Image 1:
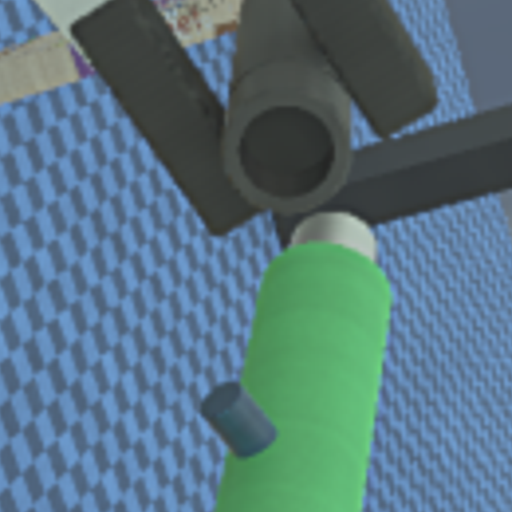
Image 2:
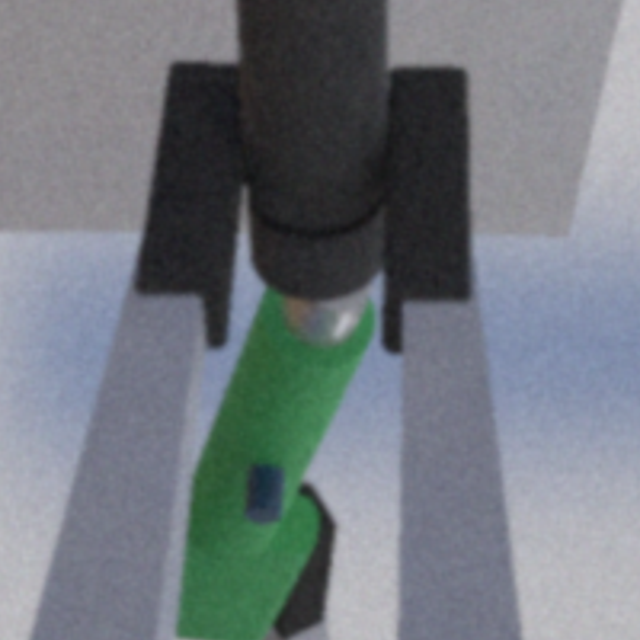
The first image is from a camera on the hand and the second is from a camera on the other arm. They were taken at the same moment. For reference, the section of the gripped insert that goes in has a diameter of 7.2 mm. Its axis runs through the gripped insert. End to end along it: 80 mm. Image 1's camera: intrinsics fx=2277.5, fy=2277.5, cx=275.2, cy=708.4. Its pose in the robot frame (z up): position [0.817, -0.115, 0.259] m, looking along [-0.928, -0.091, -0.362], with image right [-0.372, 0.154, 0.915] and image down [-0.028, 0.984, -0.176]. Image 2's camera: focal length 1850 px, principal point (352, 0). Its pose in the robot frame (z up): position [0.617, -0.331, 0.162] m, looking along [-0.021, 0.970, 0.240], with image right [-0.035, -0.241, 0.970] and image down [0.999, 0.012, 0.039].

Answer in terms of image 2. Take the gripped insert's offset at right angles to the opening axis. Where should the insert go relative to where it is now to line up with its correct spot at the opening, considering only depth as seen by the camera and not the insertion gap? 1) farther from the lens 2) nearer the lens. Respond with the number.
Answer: 2
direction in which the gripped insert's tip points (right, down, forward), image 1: [0.13, -0.76, 0.63]
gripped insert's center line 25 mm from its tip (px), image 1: (298, 450)
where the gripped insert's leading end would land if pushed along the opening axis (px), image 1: (334, 205)
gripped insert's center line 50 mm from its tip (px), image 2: (231, 510)

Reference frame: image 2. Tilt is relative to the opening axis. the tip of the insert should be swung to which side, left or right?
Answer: left

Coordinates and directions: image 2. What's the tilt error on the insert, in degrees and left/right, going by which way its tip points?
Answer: 13° right
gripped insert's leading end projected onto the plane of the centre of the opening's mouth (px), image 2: (333, 202)
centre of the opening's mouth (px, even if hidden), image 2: (317, 254)
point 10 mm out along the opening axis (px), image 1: (284, 193)
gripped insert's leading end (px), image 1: (334, 244)
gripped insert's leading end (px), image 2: (334, 276)
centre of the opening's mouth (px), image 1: (286, 152)

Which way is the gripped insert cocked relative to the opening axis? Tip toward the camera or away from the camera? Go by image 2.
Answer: toward

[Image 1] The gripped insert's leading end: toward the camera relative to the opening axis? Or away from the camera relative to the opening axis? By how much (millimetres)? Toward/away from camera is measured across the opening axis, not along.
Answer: away, 4.6 mm
